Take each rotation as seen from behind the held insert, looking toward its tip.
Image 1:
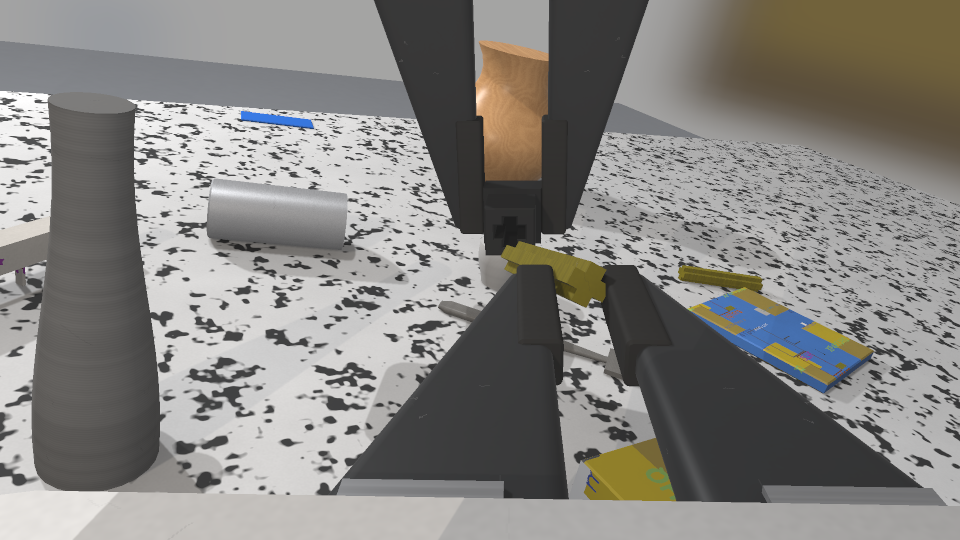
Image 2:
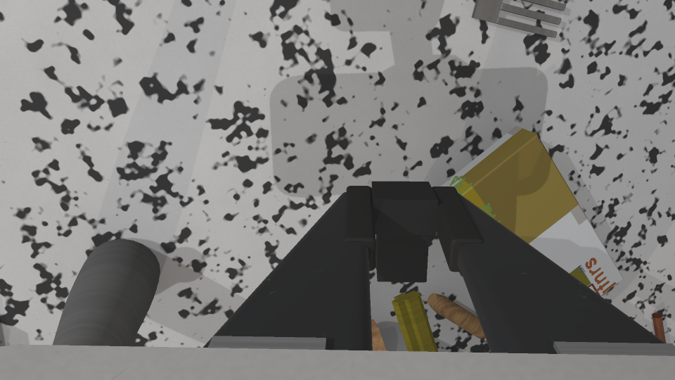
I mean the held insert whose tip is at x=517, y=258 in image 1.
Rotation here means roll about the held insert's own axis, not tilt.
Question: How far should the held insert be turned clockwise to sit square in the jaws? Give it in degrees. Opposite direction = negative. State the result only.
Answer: -29
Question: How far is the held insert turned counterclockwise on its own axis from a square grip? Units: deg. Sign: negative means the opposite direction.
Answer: -29
